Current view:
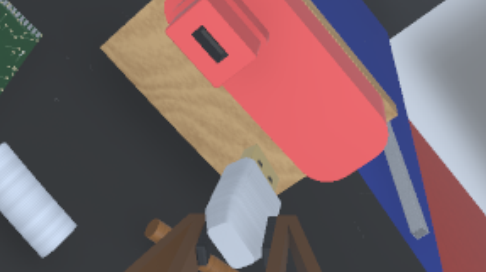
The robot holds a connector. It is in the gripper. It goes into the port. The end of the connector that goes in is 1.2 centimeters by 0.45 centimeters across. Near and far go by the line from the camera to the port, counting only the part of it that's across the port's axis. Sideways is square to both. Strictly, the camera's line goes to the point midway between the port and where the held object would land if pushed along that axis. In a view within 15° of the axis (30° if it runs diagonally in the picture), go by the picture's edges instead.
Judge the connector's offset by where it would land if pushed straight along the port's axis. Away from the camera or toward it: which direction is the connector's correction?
Toward the camera.
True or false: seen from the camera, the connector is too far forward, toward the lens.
False
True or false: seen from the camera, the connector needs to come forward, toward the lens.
True
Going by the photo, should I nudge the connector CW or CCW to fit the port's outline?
Nudge it 10° CCW.
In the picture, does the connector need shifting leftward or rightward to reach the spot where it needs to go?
It needs shifting leftward.
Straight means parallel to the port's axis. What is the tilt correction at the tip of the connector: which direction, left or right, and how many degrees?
Left, 5°
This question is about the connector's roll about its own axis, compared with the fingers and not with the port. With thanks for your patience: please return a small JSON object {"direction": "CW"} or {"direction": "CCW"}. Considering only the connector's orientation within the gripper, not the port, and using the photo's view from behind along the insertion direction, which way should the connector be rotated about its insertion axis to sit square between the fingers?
{"direction": "CW"}
